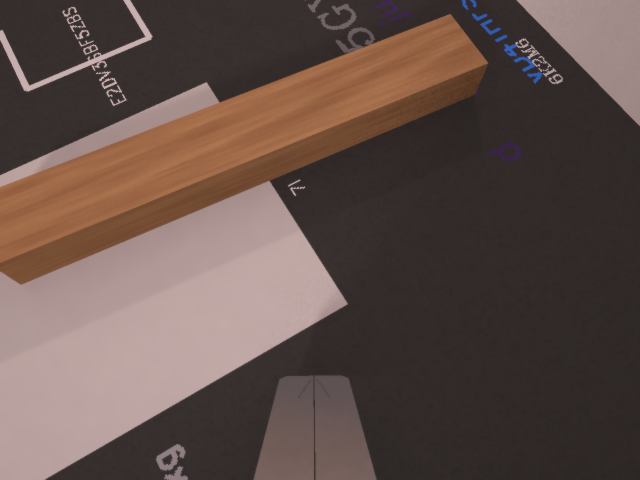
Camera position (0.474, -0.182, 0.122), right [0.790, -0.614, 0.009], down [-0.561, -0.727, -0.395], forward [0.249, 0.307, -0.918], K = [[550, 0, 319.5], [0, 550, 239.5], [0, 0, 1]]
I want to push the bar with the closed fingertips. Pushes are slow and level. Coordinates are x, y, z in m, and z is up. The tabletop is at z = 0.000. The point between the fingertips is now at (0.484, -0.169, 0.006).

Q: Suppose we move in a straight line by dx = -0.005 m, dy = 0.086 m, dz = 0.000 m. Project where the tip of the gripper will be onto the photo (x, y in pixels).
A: (91, 122)

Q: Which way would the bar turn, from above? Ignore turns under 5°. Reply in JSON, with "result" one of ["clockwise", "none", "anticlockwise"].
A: {"result": "clockwise"}
